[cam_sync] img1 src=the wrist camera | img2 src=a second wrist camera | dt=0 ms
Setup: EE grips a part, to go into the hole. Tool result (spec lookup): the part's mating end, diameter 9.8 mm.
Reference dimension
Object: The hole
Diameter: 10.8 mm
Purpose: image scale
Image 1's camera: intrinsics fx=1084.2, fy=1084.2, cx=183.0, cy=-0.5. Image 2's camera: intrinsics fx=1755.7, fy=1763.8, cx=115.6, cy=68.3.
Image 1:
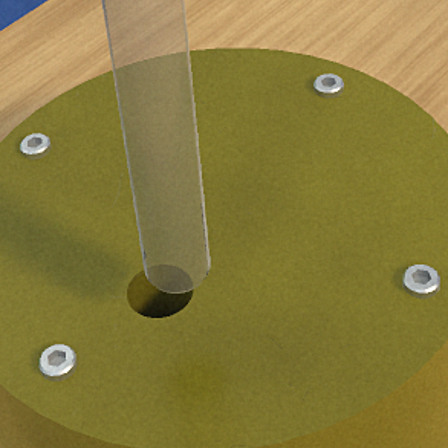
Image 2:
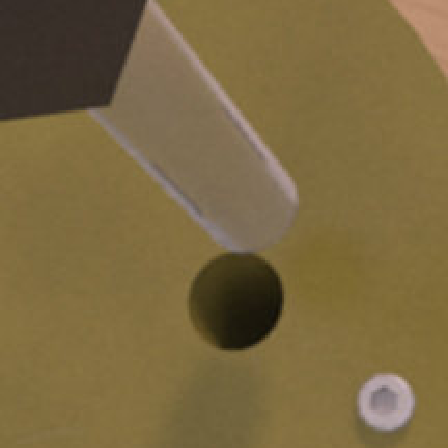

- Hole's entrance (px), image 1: (160, 290)
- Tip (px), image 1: (177, 268)
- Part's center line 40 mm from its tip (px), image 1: (151, 63)
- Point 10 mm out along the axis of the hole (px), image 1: (152, 247)
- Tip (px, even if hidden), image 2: (252, 208)
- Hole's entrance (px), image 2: (235, 300)
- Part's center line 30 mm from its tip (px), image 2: (157, 99)
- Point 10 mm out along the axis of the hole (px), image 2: (204, 279)
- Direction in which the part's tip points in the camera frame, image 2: [0.34, 0.38, 0.86]
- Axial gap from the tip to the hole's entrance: 13 mm
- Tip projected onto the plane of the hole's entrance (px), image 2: (289, 241)
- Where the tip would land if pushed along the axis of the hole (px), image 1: (187, 326)
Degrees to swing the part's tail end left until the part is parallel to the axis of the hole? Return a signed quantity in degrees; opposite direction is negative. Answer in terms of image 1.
1.4
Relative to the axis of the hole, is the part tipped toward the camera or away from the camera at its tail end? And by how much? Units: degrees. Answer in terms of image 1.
Toward, 3.0°
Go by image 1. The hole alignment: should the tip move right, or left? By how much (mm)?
Left, 3 mm
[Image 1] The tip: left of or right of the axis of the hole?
Right
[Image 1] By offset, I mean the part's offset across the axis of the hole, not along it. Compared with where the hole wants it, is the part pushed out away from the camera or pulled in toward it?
Pulled in
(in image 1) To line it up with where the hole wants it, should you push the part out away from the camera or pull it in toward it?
Push out
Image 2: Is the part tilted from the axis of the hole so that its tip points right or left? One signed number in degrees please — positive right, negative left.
-2.3
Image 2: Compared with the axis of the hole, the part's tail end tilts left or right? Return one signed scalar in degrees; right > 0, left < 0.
2.3
